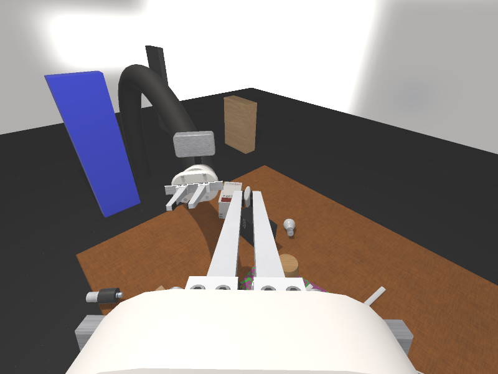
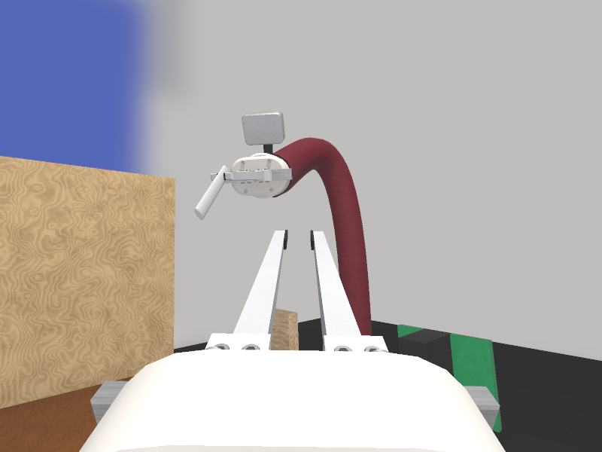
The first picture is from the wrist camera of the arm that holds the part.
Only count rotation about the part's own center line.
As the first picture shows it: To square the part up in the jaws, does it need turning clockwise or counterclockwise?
counterclockwise

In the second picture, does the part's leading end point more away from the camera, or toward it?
toward
